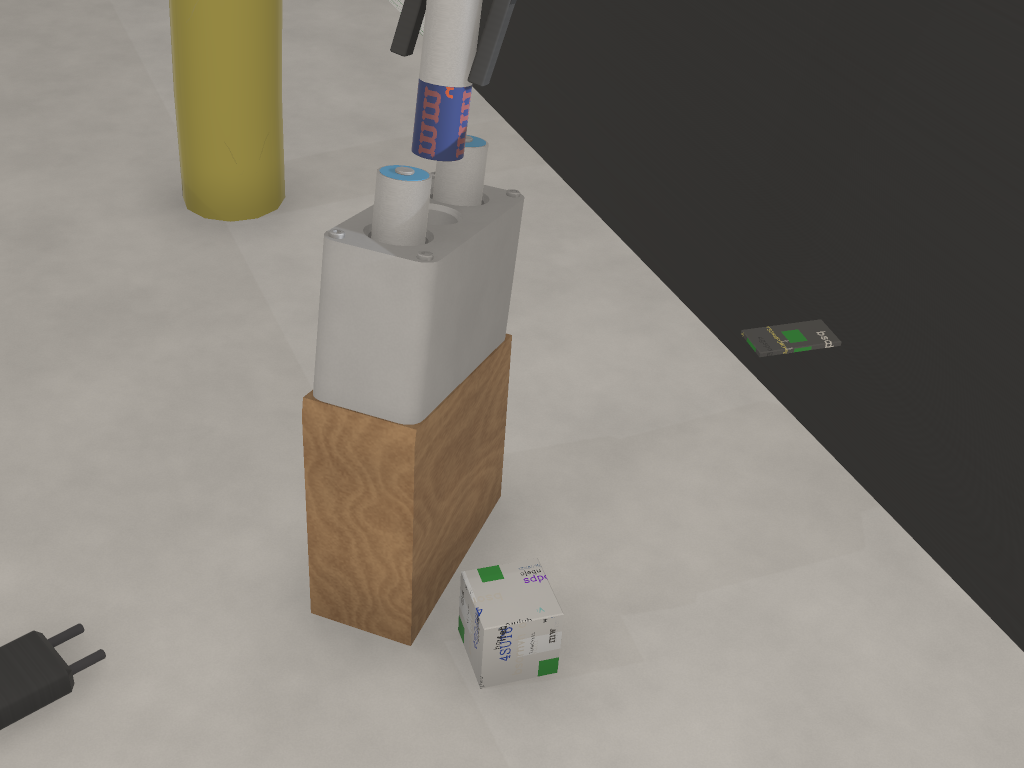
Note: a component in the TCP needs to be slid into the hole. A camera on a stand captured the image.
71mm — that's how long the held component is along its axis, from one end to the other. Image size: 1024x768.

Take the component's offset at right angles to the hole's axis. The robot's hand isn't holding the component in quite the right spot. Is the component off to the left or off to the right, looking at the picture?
It's off to the right.
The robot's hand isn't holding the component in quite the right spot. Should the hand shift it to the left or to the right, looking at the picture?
It should shift it to the left.
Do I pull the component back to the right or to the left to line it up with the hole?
left
